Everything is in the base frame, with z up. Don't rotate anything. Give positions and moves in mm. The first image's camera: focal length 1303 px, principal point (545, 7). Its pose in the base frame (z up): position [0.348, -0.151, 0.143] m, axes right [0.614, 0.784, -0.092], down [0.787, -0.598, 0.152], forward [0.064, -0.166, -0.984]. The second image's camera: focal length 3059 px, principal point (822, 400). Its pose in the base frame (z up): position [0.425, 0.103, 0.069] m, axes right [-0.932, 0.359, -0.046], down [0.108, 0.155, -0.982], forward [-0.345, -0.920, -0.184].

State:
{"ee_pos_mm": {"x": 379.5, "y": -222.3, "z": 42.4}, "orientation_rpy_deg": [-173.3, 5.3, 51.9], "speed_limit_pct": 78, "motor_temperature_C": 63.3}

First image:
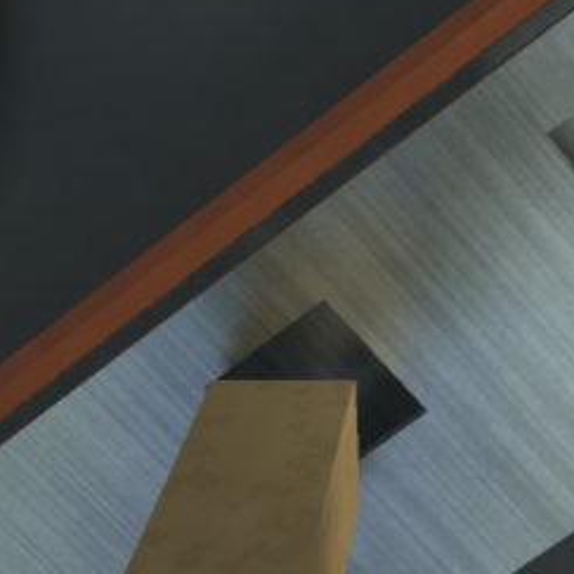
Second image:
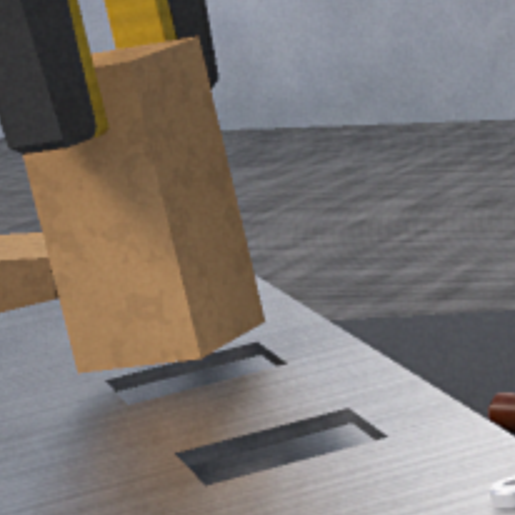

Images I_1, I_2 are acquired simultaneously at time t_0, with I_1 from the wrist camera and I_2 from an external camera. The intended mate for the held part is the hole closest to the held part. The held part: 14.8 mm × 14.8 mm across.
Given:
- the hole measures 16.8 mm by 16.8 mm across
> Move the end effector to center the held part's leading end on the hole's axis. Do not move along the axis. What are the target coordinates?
{"x": 378.5, "y": -217.9, "z": 42.6}
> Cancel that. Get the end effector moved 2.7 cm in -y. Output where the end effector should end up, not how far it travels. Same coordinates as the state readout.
{"x": 379.5, "y": -249.3, "z": 42.4}
